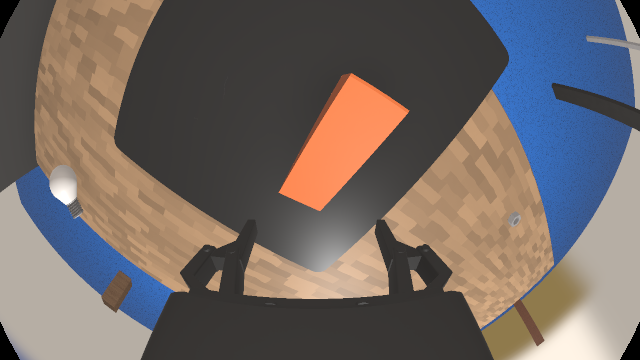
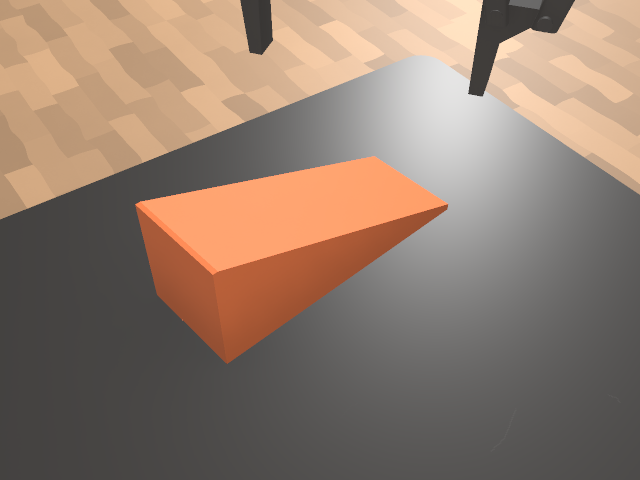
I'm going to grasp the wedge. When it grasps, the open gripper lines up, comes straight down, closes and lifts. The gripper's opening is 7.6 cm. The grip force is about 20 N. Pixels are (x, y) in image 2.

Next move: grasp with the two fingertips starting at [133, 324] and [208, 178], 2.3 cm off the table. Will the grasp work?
No.
